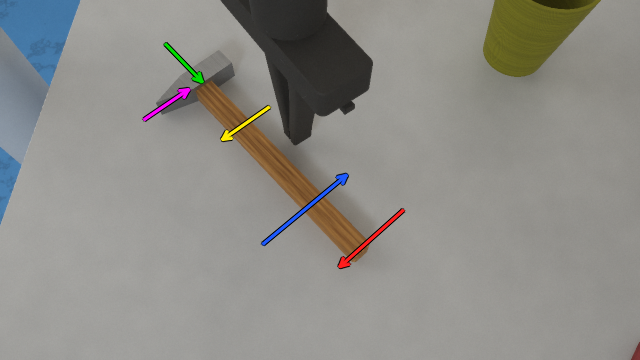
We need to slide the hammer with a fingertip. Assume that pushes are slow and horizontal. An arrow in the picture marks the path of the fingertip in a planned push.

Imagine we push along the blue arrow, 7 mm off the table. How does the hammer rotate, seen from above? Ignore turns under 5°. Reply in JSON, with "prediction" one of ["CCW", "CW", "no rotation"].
{"prediction": "CCW"}
